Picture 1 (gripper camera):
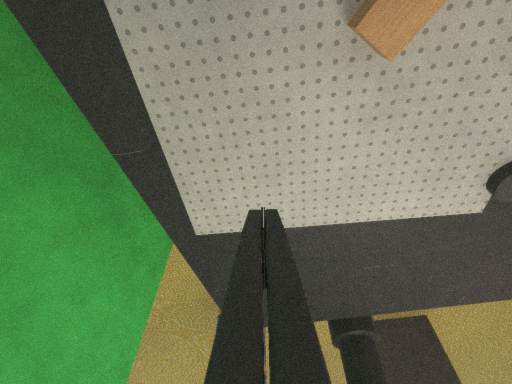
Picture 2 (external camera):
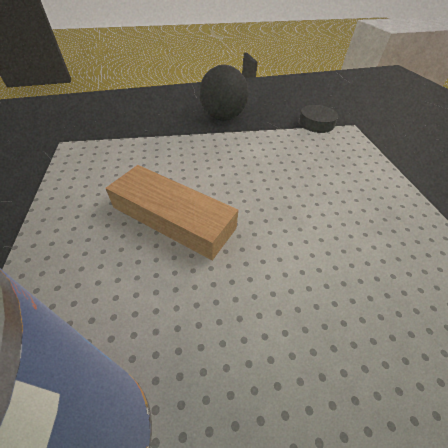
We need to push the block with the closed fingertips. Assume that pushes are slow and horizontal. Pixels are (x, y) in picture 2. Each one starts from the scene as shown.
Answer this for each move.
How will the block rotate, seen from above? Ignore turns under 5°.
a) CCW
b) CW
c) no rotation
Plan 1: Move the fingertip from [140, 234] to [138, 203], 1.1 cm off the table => b
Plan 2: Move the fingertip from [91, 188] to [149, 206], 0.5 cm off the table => c
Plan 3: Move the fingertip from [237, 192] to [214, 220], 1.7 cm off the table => b
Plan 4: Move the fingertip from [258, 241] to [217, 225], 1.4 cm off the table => c
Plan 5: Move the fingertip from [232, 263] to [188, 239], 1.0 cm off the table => b
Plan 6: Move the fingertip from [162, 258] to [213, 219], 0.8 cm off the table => a
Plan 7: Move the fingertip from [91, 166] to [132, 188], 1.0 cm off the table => c
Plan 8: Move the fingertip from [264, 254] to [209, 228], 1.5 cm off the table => c
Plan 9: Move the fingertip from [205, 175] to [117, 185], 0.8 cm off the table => a
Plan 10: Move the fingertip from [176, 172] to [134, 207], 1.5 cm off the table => a
